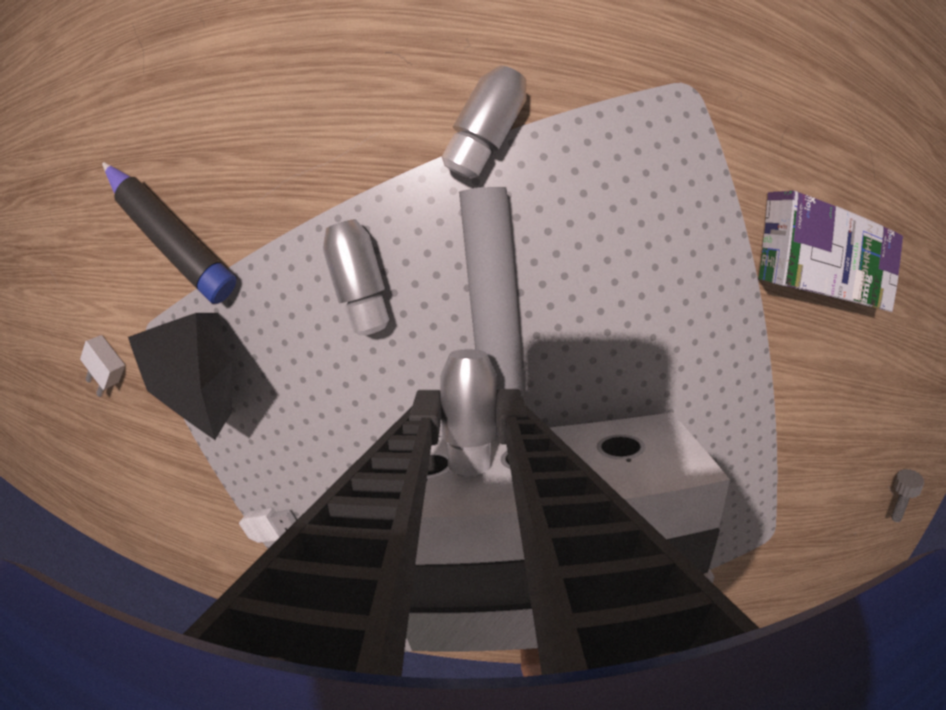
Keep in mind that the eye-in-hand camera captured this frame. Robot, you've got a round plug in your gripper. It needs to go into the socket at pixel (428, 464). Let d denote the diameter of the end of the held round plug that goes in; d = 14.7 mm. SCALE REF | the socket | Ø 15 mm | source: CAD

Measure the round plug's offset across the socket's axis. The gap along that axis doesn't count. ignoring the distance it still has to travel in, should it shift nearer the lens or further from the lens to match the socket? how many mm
further from the lens, 9 mm
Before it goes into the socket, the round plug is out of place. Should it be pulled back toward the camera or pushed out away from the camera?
Pushed out
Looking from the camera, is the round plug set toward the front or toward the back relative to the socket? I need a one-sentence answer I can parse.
It is set toward the front.
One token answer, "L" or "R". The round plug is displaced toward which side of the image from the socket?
R
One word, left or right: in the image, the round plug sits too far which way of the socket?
right
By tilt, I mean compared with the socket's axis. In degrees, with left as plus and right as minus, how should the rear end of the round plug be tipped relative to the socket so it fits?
+6°
